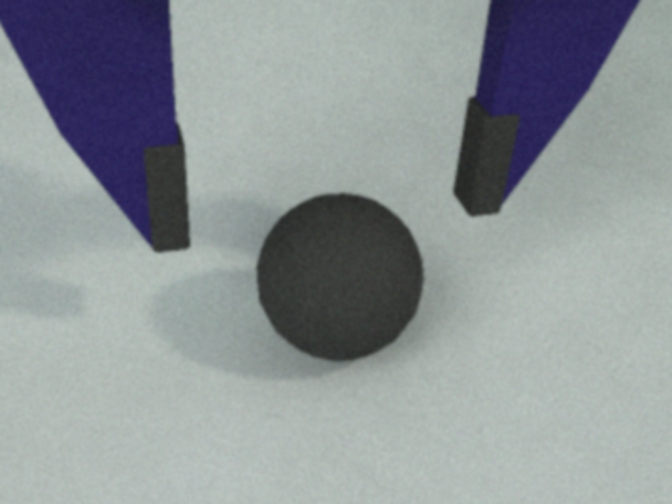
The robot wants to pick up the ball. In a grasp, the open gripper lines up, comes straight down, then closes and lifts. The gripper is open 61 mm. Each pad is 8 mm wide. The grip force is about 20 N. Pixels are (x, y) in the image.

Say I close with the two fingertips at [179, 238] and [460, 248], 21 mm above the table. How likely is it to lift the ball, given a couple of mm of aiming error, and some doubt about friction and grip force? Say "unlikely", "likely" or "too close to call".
likely
